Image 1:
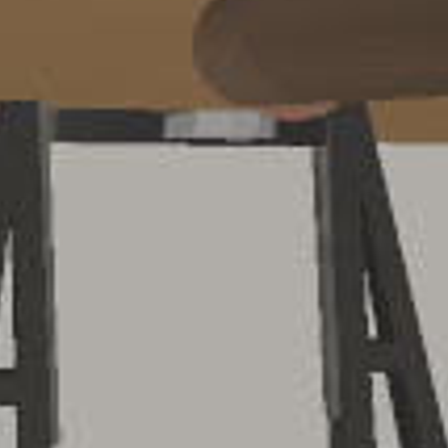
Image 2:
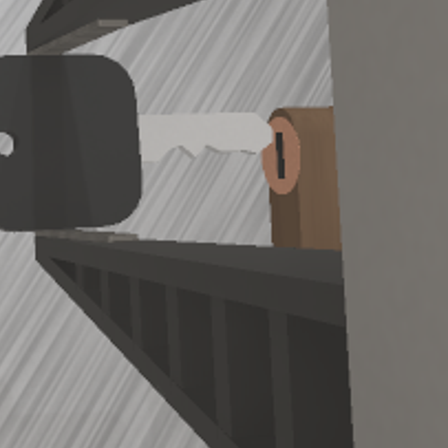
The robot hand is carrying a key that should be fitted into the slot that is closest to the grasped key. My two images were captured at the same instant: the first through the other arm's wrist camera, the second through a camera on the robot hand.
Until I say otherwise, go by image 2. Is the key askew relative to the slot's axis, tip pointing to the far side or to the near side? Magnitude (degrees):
0.0 degrees
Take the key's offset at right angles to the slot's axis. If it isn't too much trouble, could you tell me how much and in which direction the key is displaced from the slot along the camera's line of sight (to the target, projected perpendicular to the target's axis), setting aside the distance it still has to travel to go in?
6.8 mm toward the camera
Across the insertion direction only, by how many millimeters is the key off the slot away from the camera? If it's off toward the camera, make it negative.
-6.8 mm
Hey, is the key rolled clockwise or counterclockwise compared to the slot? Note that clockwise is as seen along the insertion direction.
Counterclockwise
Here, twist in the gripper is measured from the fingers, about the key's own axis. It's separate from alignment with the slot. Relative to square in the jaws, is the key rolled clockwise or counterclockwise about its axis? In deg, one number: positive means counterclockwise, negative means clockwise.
+4.3
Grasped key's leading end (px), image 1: x=245, y=124
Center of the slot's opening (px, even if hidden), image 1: x=292, y=39
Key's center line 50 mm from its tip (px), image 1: x=169, y=130
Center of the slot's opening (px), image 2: x=280, y=155
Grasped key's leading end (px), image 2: x=269, y=135
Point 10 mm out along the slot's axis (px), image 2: x=228, y=157
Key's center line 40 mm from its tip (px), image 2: x=42, y=142
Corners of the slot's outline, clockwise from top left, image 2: x=275, y=132, x=282, y=131, x=285, y=178, x=277, y=179
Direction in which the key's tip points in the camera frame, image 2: [0.96, -0.03, 0.28]
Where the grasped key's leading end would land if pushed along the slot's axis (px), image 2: x=299, y=134
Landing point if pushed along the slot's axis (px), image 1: x=256, y=123
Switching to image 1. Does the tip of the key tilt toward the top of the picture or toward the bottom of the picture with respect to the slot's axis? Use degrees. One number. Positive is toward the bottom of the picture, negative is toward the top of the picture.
0.0
